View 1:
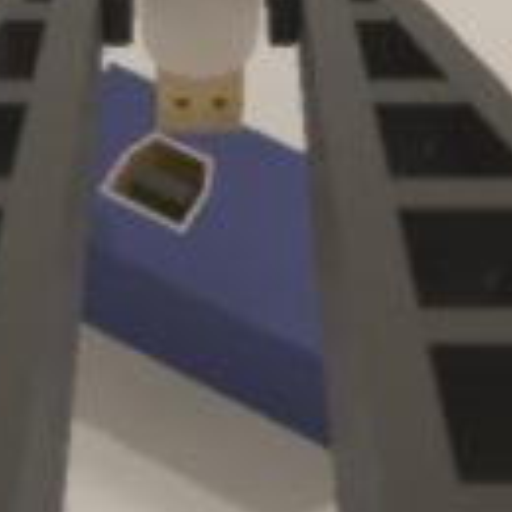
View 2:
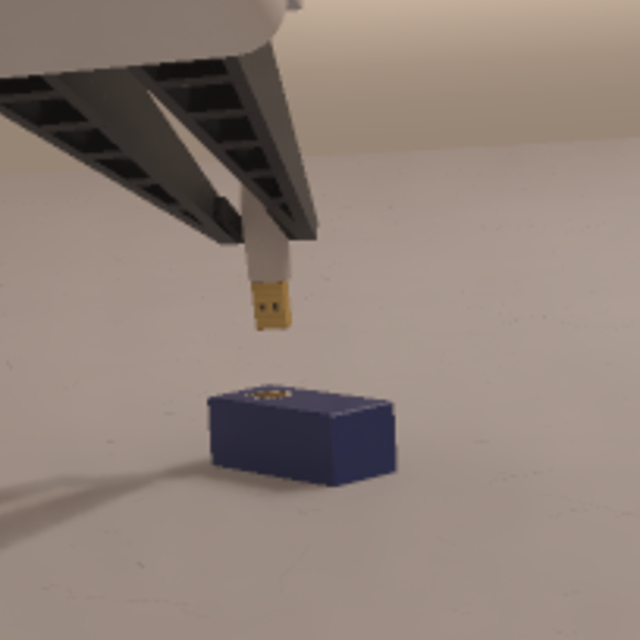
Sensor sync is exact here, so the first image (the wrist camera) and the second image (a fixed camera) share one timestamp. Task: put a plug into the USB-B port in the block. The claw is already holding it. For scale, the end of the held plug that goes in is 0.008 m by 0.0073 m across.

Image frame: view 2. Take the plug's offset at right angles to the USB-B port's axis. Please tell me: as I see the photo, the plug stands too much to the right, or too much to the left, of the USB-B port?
Too much to the right
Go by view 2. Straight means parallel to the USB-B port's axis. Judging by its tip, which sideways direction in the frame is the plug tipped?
Right
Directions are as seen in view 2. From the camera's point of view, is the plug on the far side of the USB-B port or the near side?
The near side
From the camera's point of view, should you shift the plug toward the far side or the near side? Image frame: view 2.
The far side
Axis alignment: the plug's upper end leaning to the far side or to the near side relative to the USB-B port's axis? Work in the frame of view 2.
near side
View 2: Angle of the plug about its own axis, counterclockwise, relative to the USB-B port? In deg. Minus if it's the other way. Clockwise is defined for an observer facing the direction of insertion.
+29
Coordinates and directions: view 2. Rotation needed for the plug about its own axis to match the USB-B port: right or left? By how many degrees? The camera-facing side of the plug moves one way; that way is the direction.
left, 29°
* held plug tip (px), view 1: (200, 100)
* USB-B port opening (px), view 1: (162, 178)
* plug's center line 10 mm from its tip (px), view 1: (200, 45)
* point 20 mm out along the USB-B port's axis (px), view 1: (167, 68)
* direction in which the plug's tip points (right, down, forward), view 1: [0.00, 0.57, 0.82]
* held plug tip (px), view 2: (276, 326)
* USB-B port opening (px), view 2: (271, 394)
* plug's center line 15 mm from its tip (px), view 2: (269, 267)
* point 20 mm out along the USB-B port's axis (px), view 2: (266, 315)
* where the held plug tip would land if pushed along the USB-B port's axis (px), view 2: (280, 396)
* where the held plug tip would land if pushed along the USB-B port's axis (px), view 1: (193, 195)
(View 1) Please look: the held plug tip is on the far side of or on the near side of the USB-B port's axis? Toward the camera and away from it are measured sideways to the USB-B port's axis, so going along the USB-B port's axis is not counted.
near side
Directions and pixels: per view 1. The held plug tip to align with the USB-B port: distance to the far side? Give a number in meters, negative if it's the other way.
+0.0019
